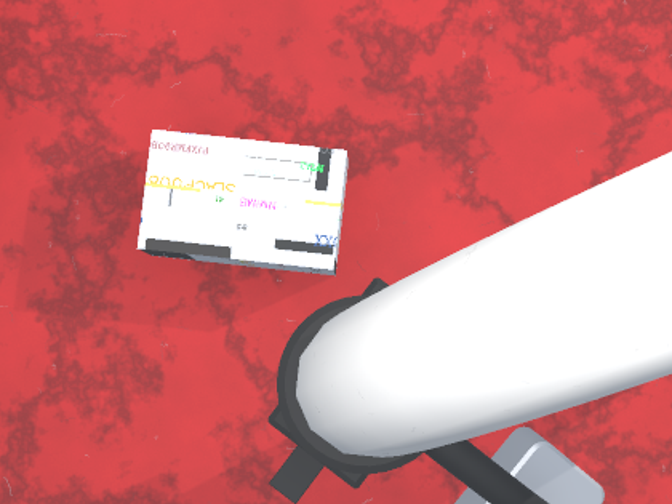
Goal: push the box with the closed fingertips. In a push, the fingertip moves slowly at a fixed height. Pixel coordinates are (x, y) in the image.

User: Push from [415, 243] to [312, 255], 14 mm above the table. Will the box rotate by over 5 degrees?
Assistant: Yes.
